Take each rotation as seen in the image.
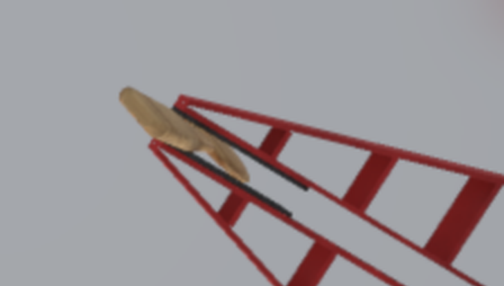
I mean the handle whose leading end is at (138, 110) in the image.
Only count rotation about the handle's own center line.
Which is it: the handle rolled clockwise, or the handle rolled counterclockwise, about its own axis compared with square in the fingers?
clockwise
